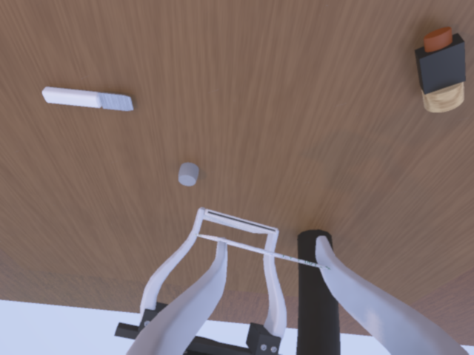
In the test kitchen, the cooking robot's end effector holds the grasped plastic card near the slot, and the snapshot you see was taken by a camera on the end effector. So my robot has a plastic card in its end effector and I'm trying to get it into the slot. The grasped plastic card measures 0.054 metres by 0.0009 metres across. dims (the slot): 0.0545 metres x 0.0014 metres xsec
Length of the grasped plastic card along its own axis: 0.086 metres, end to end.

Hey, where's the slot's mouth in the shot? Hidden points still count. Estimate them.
(242, 221)

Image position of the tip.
(232, 244)

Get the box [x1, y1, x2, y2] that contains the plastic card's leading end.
[195, 234, 267, 254]

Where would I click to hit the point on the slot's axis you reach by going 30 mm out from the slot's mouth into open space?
(253, 220)

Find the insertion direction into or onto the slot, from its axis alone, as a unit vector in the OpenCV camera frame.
[-0.24, 0.16, 0.96]

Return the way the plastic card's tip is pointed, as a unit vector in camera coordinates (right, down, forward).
[-0.24, 0.16, 0.96]

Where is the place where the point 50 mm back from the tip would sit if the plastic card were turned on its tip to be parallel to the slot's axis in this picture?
(254, 249)

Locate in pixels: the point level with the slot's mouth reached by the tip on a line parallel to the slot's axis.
(226, 243)

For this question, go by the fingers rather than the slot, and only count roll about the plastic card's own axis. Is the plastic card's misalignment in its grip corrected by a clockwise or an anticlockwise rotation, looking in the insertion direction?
Anticlockwise

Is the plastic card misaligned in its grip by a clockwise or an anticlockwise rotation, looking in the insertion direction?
Clockwise

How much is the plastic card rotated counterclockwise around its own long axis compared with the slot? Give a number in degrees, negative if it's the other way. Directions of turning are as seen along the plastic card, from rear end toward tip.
0

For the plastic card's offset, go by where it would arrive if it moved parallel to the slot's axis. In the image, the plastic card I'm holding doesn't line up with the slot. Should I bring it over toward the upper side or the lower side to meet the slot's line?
upper

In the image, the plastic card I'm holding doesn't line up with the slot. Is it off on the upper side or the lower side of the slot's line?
lower

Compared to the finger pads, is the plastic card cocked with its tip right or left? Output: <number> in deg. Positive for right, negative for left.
-15

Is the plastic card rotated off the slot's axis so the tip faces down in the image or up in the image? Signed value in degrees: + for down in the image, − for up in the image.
0
